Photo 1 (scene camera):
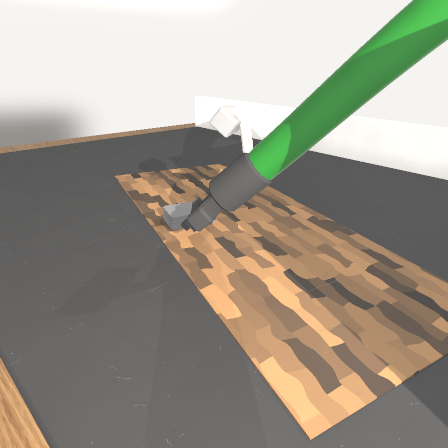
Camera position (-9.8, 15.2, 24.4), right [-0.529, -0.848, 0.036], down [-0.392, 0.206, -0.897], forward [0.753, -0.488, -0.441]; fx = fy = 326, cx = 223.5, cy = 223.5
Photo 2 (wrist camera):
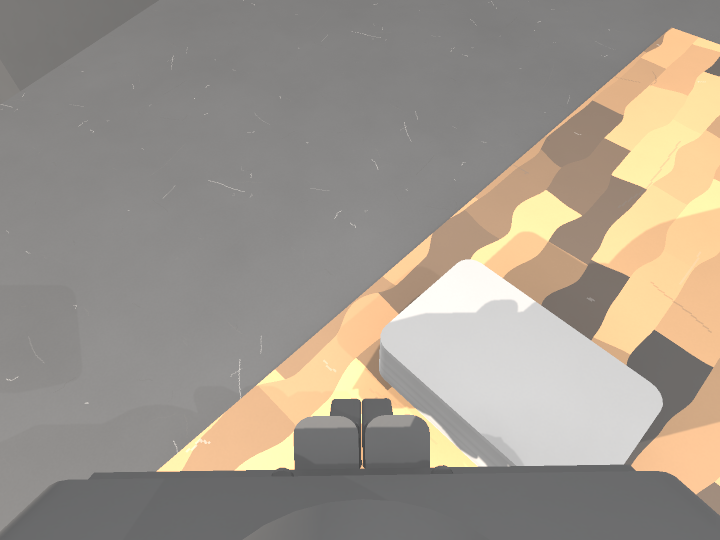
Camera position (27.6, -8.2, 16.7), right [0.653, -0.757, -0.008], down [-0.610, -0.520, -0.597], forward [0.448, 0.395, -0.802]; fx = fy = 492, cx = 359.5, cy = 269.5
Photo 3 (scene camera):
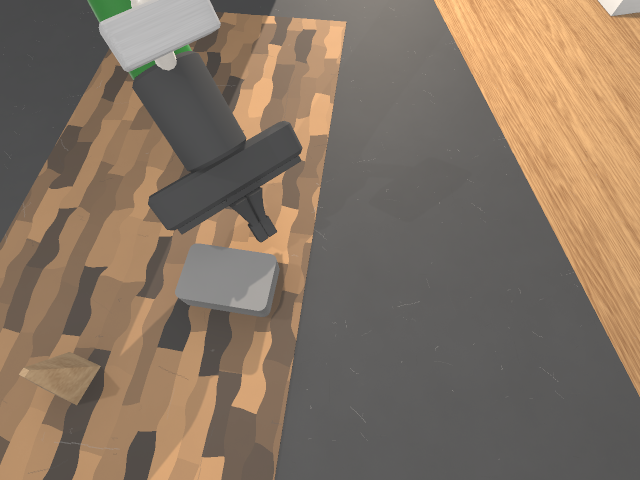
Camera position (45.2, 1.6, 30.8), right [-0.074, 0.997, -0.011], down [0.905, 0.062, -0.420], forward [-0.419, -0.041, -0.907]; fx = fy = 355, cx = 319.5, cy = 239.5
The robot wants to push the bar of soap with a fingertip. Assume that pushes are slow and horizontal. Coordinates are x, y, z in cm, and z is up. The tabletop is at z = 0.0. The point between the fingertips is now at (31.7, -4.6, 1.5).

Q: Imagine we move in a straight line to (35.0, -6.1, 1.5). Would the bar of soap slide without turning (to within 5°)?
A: No.
